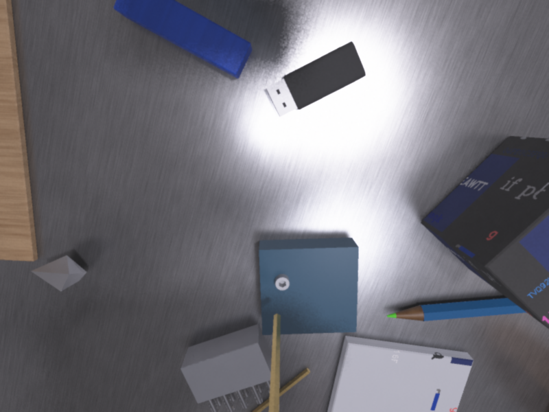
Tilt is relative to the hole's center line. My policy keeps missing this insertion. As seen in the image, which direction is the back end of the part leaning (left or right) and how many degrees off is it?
Left, 2.0 degrees

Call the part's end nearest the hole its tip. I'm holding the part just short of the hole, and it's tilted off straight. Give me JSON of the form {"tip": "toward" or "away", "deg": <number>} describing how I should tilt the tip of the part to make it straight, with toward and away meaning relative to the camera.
{"tip": "toward", "deg": 3.0}

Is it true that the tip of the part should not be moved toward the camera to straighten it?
No

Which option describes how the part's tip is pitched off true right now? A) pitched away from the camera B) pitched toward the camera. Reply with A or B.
A

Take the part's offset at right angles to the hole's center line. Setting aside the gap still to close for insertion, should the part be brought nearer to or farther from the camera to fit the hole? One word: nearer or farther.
nearer

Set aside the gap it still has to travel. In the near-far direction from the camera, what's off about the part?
It's too far from the camera.

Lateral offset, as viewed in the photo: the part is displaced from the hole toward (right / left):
Left

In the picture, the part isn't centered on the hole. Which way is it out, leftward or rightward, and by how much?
Leftward, 3.2 mm

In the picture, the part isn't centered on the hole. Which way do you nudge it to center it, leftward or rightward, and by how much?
Rightward, 3.2 mm
